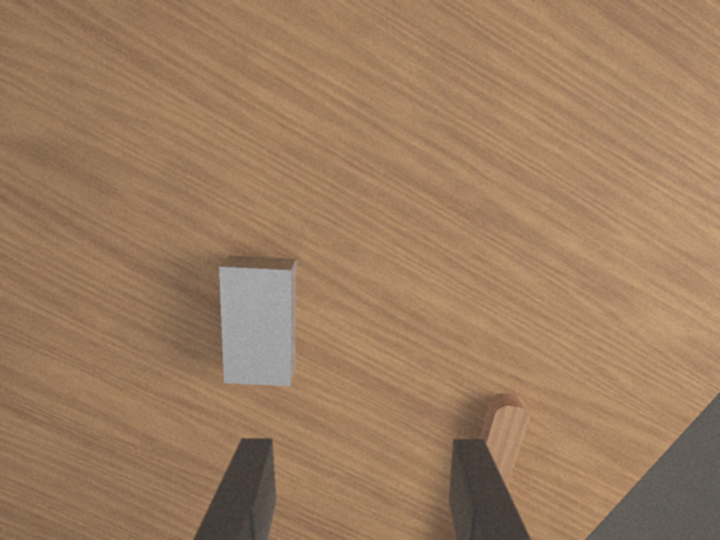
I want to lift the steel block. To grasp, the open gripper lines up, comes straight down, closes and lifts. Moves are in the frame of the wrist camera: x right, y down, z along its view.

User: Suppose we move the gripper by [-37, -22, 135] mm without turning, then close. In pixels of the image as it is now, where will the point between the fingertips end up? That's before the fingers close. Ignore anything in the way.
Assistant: [286, 315]

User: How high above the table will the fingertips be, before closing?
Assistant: 5 mm

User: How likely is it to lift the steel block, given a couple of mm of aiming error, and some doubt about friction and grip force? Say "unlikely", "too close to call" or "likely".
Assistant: unlikely

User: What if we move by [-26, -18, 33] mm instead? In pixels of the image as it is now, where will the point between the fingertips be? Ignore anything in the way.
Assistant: [271, 360]

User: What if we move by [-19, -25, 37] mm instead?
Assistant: [297, 336]

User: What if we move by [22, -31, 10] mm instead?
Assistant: [452, 326]

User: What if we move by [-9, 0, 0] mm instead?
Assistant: [321, 470]
